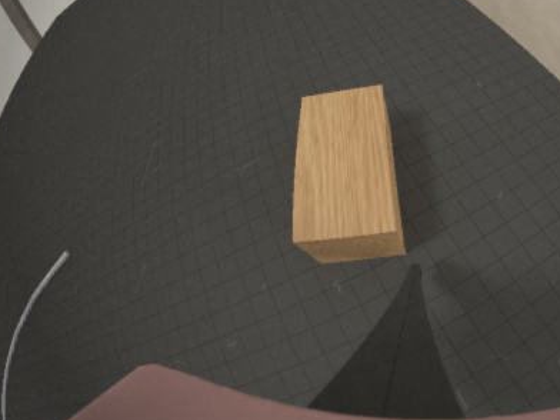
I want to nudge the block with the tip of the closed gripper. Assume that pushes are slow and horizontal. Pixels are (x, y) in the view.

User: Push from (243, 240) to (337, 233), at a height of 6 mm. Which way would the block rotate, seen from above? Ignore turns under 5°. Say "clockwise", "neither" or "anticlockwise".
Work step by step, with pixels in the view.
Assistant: In the view, it goes mostly right.
The center of mass is at (349, 173). Projected to the push's height, it's at (355, 185).
The push's line passes below the center of mass.
Pushing right, below the center of mass, turns it counterclockwise.
Answer: anticlockwise
